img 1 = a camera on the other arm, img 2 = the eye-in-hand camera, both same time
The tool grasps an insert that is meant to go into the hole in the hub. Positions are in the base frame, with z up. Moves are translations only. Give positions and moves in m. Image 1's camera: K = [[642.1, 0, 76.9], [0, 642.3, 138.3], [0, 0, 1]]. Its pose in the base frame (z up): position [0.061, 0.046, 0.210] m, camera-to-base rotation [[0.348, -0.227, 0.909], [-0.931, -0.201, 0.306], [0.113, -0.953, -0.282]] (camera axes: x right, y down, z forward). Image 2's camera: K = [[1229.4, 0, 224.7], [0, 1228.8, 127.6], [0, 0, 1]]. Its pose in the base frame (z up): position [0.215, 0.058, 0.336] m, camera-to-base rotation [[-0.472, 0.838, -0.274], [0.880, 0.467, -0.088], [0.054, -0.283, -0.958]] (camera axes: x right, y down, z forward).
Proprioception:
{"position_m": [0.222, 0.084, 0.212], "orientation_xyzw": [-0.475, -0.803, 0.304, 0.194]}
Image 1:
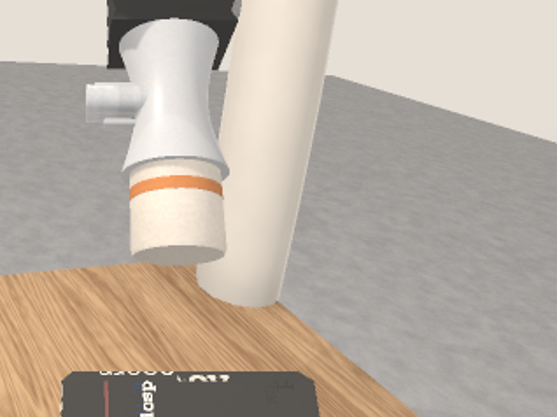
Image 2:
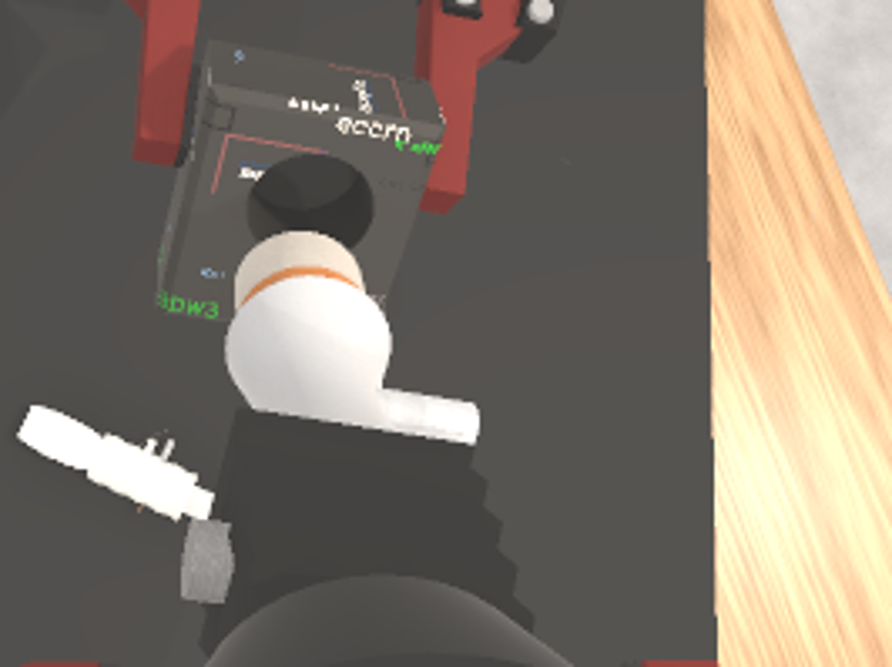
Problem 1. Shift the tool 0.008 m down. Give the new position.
[0.222, 0.084, 0.204]
